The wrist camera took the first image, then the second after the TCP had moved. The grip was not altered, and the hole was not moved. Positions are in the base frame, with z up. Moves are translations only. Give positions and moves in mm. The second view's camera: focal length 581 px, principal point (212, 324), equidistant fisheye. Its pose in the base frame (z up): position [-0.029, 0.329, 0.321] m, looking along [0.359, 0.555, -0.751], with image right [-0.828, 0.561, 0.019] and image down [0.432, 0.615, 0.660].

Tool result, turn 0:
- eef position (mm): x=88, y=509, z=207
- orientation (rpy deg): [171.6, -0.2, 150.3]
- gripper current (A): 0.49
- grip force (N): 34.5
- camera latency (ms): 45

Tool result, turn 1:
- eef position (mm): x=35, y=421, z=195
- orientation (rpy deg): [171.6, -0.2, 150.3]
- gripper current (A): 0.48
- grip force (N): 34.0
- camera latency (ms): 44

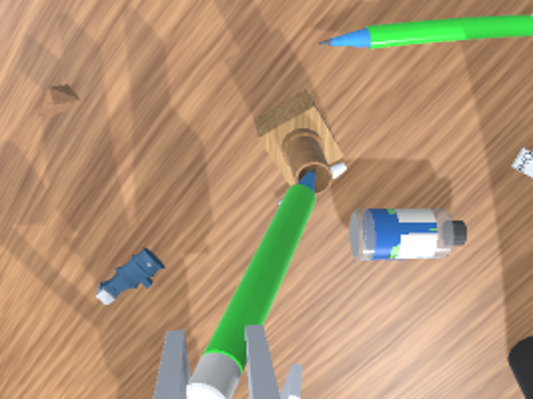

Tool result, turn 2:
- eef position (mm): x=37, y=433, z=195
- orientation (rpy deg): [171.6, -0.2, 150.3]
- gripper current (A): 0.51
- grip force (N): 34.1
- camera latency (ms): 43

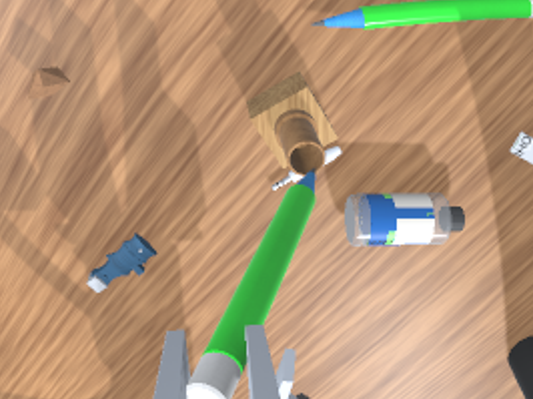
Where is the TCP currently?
x=37, y=433, z=195
